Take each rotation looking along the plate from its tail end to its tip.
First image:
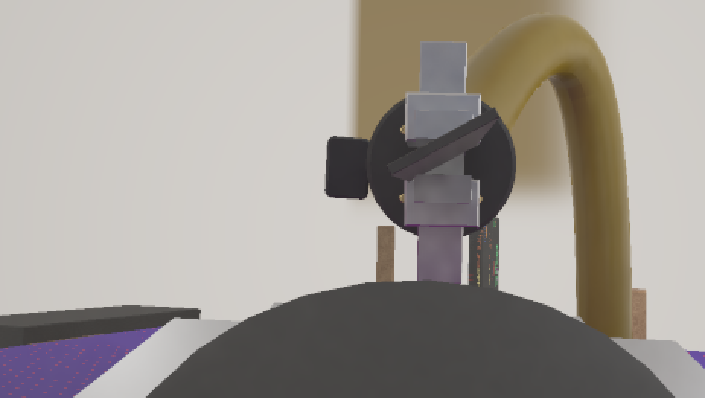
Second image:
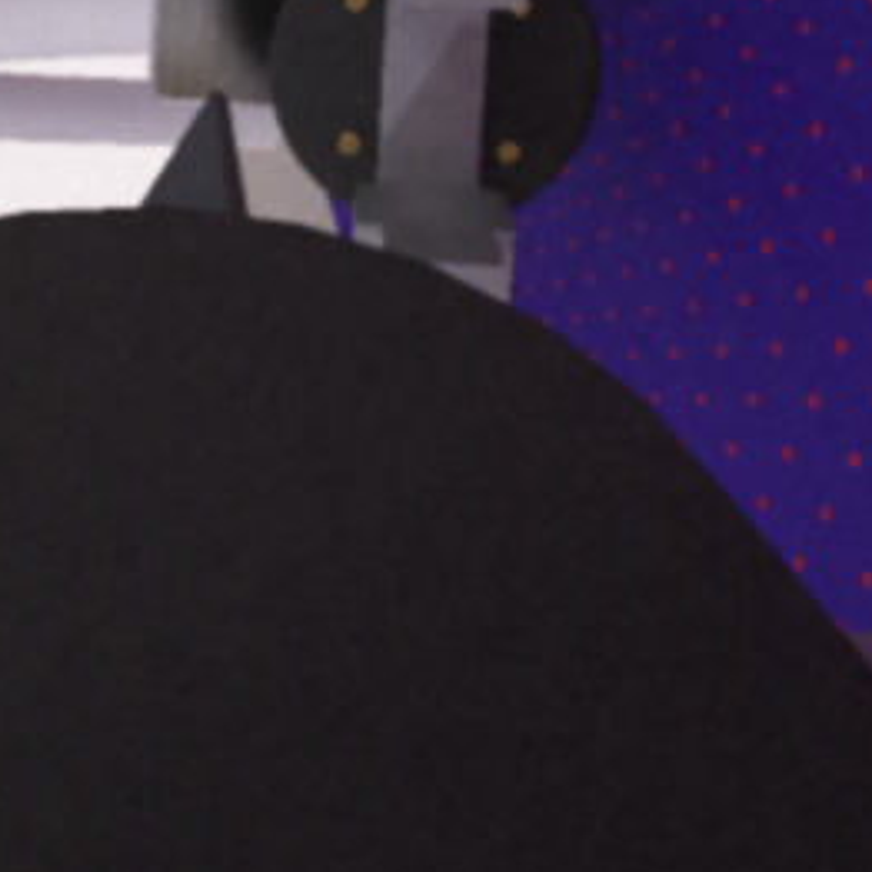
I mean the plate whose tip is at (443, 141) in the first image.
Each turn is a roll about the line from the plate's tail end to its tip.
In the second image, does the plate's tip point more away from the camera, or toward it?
away

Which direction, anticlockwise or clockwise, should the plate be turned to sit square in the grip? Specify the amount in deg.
anticlockwise, 29°
